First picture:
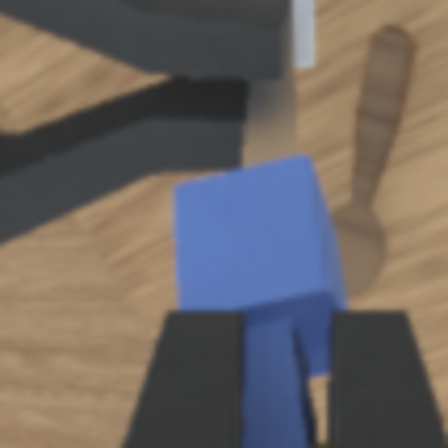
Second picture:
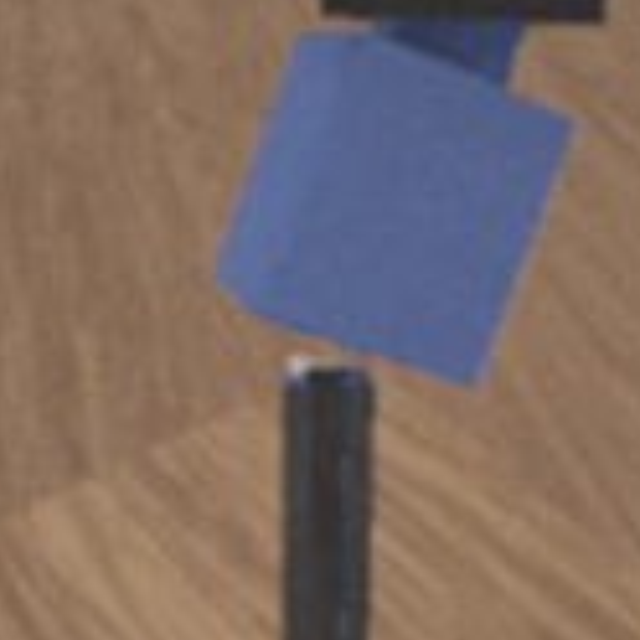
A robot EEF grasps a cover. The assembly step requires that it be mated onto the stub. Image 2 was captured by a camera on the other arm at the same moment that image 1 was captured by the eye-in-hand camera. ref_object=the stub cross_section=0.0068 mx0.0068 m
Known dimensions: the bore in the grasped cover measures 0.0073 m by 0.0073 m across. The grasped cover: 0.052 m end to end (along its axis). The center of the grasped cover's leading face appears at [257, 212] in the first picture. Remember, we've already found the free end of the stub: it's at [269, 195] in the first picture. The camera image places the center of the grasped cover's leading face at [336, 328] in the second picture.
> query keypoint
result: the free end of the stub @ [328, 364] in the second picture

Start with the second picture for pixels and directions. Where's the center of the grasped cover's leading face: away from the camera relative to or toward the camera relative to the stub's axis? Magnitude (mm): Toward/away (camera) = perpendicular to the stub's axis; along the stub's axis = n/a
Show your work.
The second picture: leading end at [336, 328], stub at [328, 364]
The first picture: leading end at [257, 212], stub at [269, 195]
Let g be the gap along the axis, d the offset away from the second picture's camera, and s the offset to the right in the second picture
s ≈ 0.6 mm
In the second picture it looks 2.6 mm out along the axis: 0.97 g + 0.26 d = 2.6
In the first picture it looks -1.5 mm across the axis (right is positive): 1.0 d + 0.03 s = -1.5
Solving: g = 3.1 mm, d = -1.5 mm
Answer: 1.5 mm toward
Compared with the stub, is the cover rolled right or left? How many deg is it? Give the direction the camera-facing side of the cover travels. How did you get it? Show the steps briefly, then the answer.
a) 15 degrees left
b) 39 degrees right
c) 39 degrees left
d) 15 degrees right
Across its leading end, its midline runs from [227, 293] to [438, 362]
Matched to the stub, that would run from [225, 289] to [445, 367]
So it's rolled about 15° right
Answer: d
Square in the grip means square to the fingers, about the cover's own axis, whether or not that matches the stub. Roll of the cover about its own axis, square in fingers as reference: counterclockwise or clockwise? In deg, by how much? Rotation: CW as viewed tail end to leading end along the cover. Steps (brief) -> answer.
Across its leading end, its midline runs from [227, 293] to [438, 362]
Square in the fingers, that would run from [225, 289] to [445, 367]
So it's rolled about 14° counterclockwise
Answer: 14 degrees counterclockwise
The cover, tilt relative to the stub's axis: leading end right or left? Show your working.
Leading end at [336, 328]
20 mm back along its center line: [433, 66]
If it were straight, that would be at [338, 46]
The difference has a component of 96.4 px right
At about 14.53 px/mm, that's 96.4 / 14.53 = 6.6 mm
Its tail end leans asin(6.6 / 20) = 19° that way, so its leading end points left
Answer: left
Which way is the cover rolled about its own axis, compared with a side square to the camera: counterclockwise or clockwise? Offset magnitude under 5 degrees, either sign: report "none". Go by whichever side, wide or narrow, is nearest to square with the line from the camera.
counterclockwise
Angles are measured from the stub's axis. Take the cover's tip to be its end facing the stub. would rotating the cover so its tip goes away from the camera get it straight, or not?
yes
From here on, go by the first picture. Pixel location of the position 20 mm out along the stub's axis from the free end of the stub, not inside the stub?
[266, 286]
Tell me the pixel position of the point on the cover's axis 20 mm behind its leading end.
[272, 350]
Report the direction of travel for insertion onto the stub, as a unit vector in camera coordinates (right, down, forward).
[0.01, -0.49, 0.87]
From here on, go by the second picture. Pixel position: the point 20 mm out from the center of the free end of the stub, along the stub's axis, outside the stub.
[330, 90]
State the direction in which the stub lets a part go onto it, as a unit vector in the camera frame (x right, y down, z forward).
[0.00, 0.91, 0.41]
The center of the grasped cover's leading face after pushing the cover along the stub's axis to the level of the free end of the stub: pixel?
[336, 369]
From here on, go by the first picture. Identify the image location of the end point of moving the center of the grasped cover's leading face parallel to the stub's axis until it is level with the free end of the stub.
[257, 199]
